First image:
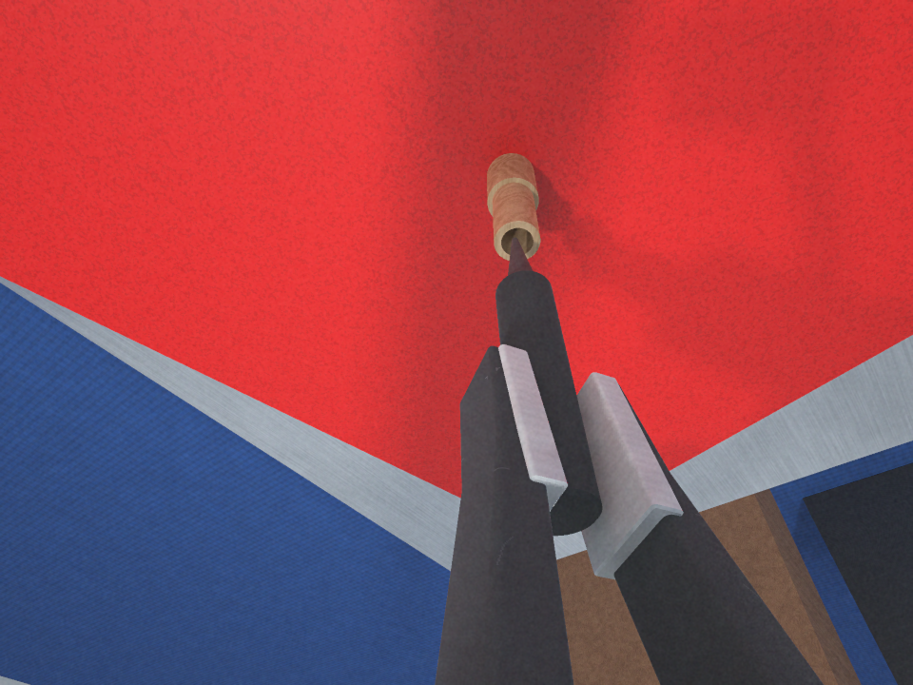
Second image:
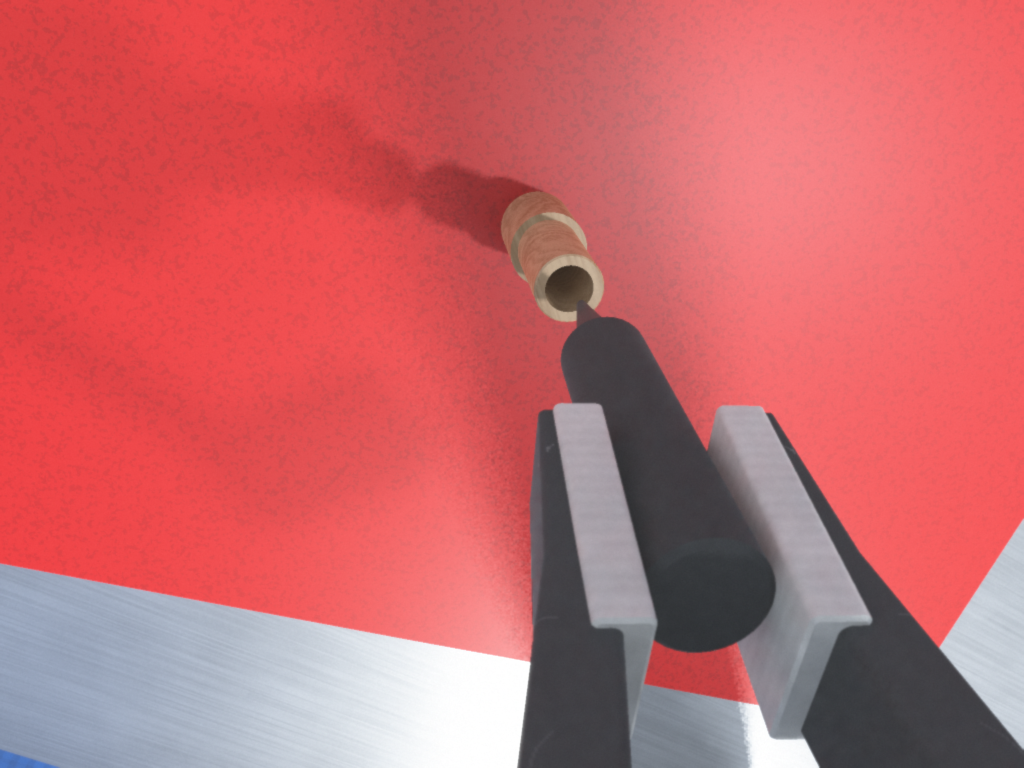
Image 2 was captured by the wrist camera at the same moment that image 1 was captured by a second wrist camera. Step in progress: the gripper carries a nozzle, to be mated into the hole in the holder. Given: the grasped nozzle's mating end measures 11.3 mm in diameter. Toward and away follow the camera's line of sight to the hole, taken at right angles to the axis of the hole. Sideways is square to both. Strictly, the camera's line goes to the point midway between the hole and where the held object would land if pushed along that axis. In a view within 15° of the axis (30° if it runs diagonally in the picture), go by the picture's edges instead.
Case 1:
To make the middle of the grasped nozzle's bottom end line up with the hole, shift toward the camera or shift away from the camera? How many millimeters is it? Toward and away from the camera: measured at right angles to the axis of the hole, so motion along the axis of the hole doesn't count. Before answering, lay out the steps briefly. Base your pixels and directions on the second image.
The second image: tip at [581, 304], hole at [569, 288]
The first image: tip at [514, 240], hole at [517, 242]
Let g be the gap along the axis, d the offset away from the second image's camera, and s the offset to the right in the second image
s ≈ 0.7 mm
In the second image it looks 4.6 mm out along the axis: 0.36 g + 0.93 d = 4.6
In the first image it looks -0.9 mm out along the axis: 0.51 g - 0.86 d = -0.9
Solving: g = 4.0 mm, d = 3.4 mm
=> 3.4 mm toward
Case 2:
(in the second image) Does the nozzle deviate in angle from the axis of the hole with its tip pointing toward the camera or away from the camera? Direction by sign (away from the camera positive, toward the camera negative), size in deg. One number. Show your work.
If it were straight, the nozzle would be seen about 23° from end-on
It's seen about 21° from end-on
Its back end leans 23 - 21 = 2° toward the camera, so its tip points away from the camera
=> 2
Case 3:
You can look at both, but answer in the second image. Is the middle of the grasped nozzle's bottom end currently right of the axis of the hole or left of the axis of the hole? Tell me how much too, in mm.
0.7 mm right
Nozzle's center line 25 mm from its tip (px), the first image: [521, 280]
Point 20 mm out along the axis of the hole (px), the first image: [520, 272]
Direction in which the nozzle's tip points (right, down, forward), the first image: [-0.01, -0.67, 0.74]
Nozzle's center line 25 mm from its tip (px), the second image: [598, 344]
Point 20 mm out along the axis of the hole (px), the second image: [585, 318]
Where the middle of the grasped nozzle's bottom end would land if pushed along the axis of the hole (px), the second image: [578, 298]
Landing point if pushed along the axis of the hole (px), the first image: [514, 234]
